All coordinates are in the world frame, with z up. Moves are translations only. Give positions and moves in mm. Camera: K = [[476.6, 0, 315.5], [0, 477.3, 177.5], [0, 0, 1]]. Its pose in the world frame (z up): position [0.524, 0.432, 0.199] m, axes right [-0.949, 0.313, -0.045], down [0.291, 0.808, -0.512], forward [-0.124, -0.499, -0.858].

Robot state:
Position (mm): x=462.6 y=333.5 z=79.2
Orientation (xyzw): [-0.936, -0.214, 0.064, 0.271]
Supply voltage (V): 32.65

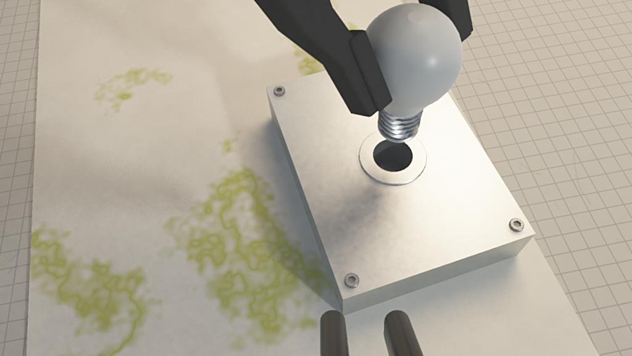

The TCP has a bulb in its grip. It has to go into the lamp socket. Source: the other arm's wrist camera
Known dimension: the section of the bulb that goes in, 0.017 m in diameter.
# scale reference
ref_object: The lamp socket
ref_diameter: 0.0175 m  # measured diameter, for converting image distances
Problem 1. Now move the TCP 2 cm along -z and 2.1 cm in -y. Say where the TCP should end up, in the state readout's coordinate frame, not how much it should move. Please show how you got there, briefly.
Now at x=462.6 y=333.5 z=79.2
Move by x=0.0 y=-21.0 z=-20.0
x: 462.6 + 0.0 = 462.6
y: 333.5 - 21.0 = 312.5
z: 79.2 - 20.0 = 59.2
Answer: x=462.6 y=312.5 z=59.2
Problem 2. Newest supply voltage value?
32.65 V
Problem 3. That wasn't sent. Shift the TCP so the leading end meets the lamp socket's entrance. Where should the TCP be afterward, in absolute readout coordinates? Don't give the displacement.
x=462.6 y=333.3 z=58.3
